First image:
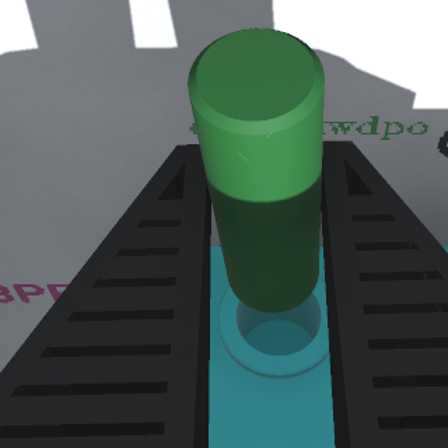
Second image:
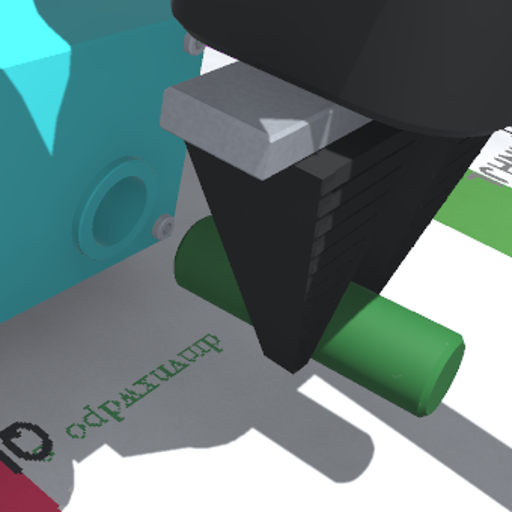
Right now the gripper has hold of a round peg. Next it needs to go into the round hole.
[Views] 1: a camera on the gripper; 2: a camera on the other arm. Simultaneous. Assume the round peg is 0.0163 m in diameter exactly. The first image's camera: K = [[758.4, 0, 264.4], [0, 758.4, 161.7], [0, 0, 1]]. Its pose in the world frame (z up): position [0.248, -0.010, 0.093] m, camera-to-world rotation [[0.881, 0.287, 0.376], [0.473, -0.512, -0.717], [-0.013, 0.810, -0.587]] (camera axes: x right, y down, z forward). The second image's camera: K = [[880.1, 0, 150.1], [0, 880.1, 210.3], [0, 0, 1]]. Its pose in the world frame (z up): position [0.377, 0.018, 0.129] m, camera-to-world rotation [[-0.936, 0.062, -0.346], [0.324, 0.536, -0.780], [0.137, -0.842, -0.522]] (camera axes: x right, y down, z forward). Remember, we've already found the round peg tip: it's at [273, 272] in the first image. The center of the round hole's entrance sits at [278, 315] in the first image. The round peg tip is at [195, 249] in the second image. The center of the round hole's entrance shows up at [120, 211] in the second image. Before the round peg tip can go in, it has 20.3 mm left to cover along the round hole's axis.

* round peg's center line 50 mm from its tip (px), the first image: [257, 100]
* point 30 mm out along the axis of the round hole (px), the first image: [278, 239]
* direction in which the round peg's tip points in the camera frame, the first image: [0.05, 0.55, 0.84]
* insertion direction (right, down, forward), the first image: [0.01, 0.59, 0.81]
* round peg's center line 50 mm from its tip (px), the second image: [418, 364]
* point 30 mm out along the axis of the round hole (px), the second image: [228, 277]
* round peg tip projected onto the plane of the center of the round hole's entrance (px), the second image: [123, 206]
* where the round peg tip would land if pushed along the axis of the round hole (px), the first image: [273, 319]
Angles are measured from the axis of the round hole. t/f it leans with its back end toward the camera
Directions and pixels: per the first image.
true
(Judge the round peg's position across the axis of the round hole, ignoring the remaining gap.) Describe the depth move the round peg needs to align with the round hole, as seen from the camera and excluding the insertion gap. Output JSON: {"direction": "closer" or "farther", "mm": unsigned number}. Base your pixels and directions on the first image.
{"direction": "farther", "mm": 1.0}
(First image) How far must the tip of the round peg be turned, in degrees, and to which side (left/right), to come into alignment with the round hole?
2 degrees, left
